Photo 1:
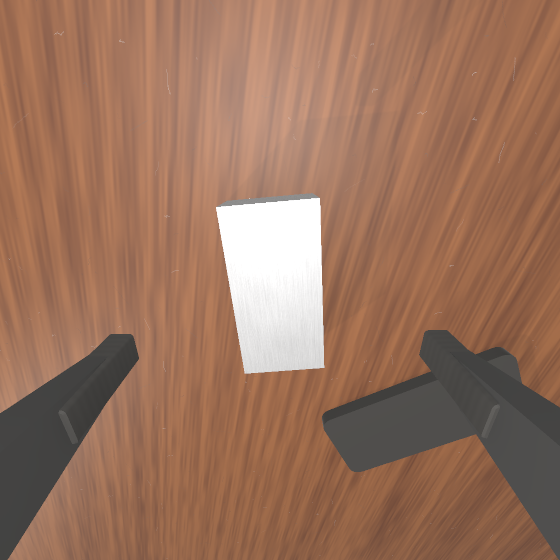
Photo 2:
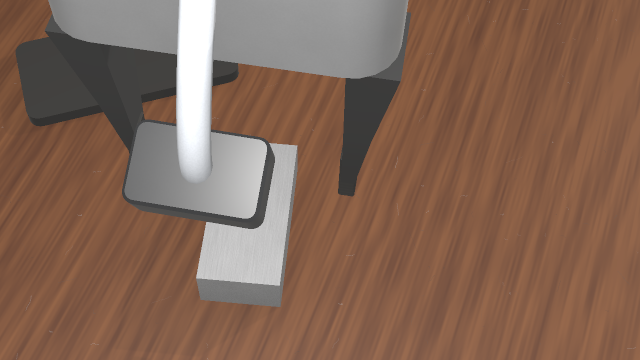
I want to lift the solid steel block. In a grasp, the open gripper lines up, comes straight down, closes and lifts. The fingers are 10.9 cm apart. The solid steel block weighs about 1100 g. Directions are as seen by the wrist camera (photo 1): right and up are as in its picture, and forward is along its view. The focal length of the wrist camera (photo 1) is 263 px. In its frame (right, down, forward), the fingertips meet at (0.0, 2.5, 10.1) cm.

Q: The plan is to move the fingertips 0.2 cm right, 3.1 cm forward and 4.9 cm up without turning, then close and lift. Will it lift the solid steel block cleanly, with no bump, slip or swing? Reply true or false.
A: false

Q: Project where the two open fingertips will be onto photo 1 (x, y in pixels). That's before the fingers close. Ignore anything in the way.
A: (174, 233) and (391, 231)

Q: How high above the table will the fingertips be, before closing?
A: 2.3 cm
